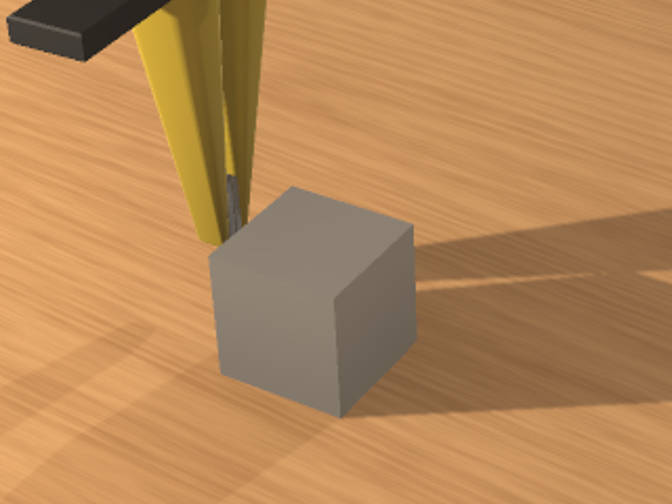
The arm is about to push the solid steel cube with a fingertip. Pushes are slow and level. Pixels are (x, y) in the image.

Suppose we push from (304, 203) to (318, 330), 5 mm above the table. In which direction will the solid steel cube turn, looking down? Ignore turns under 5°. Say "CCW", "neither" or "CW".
CCW
